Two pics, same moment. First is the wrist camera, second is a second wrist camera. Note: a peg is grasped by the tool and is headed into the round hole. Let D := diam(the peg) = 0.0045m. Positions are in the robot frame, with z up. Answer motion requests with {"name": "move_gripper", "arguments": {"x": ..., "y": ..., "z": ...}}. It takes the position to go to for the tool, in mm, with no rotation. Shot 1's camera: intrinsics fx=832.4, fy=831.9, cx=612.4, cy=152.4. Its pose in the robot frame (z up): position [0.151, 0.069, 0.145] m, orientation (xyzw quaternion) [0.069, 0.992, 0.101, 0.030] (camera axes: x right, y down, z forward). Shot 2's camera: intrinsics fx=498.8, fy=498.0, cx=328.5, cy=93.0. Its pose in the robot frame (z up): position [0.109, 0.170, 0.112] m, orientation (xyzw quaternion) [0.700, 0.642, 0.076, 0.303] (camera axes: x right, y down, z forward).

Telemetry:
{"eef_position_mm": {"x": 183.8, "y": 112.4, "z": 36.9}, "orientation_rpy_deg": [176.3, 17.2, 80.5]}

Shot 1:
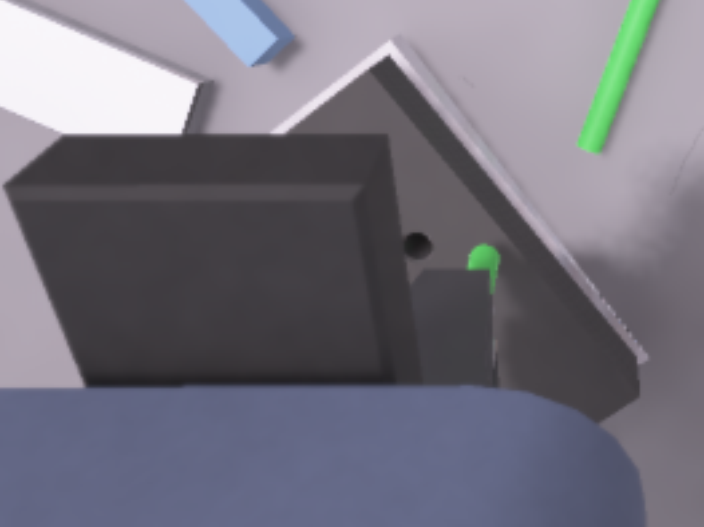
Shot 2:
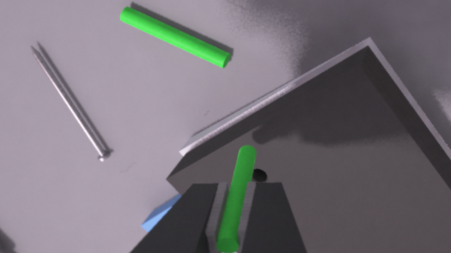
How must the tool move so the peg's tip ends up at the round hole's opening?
{"name": "move_gripper", "arguments": {"x": 195.6, "y": 110.7, "z": 32.8}}
